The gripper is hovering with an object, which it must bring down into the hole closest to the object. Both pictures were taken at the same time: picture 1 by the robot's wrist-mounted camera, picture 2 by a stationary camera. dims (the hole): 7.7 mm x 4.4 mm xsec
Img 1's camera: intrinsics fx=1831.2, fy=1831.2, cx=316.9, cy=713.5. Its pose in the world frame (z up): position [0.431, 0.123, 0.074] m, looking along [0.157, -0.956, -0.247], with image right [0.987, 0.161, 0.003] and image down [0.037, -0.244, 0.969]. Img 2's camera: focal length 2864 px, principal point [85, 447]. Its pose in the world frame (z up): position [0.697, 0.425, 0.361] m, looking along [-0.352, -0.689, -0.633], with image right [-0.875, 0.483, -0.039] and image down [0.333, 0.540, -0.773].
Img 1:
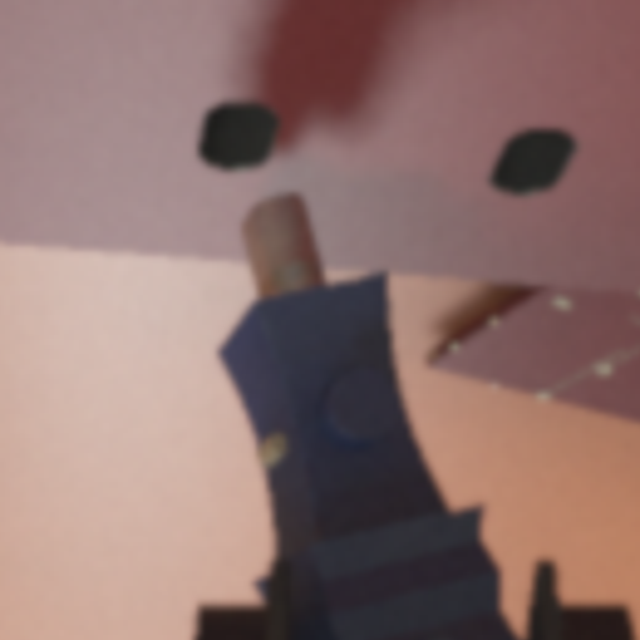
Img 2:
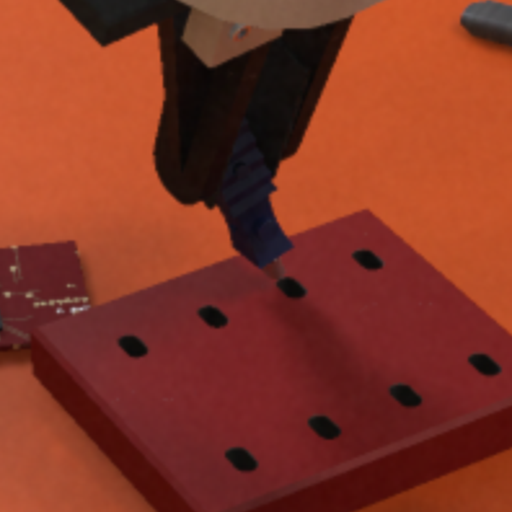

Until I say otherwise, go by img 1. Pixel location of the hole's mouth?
[237, 137]
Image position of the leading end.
[271, 211]
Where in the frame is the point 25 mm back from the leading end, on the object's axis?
[374, 598]
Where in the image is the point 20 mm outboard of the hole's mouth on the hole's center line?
[235, 441]
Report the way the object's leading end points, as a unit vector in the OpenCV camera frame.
[-0.26, -0.97, -0.01]
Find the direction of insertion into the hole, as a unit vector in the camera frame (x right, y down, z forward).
[0.00, -0.97, 0.25]
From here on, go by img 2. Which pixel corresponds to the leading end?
[274, 271]
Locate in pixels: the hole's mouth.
[291, 287]
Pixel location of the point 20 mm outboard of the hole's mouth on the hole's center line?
[292, 207]
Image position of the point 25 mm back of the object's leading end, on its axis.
[230, 175]
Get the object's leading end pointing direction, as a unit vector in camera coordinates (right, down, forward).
[0.39, 0.73, 0.56]
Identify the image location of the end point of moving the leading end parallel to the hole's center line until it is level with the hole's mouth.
[274, 285]
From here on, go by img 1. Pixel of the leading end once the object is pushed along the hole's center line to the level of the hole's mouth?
[271, 163]
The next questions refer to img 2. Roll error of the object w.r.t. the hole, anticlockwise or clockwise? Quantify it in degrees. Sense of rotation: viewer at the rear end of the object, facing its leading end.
clockwise, 2 deg
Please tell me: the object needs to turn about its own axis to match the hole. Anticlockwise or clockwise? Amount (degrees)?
anticlockwise, 2 deg
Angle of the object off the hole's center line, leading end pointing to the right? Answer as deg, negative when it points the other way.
21
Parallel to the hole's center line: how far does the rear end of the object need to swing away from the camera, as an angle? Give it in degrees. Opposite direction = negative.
-1
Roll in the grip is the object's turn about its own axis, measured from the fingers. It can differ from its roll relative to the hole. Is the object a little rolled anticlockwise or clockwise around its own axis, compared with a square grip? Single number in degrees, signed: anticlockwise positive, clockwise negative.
-14
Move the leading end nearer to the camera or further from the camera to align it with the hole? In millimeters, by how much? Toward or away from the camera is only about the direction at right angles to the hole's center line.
nearer, 0.9 mm
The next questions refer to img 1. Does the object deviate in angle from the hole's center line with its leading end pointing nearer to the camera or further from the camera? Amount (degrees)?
nearer, 14 deg
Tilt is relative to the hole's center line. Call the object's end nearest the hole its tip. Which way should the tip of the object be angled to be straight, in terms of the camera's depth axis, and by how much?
Away from the camera, 14°
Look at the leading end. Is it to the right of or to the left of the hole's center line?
right
